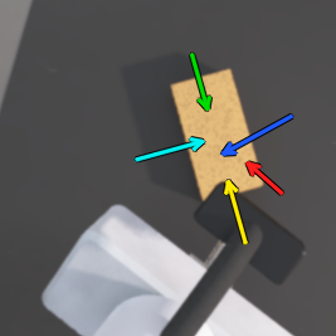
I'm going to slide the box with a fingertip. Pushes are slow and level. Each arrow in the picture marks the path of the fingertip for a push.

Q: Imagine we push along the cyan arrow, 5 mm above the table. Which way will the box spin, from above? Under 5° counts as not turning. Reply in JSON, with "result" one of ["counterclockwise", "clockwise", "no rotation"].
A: {"result": "no rotation"}
